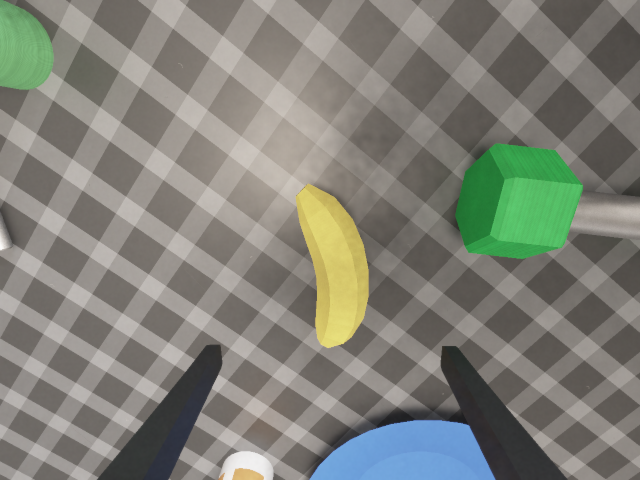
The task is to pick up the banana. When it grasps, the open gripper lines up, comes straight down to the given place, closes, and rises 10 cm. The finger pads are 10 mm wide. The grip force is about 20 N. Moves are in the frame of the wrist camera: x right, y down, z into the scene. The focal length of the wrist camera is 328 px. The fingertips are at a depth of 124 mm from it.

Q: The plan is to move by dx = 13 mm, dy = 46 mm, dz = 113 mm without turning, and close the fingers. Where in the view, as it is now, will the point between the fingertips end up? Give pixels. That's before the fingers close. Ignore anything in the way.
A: (343, 363)

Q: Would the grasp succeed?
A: No.

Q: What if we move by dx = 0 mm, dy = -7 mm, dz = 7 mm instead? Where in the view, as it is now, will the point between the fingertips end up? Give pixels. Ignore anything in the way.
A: (329, 330)

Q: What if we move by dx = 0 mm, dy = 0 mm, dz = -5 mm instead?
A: (330, 359)

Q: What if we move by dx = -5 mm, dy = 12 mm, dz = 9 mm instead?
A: (317, 377)

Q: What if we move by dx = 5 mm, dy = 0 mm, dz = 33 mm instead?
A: (337, 330)

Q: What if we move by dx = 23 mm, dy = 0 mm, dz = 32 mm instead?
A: (376, 331)

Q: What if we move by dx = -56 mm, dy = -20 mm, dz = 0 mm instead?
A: (182, 301)
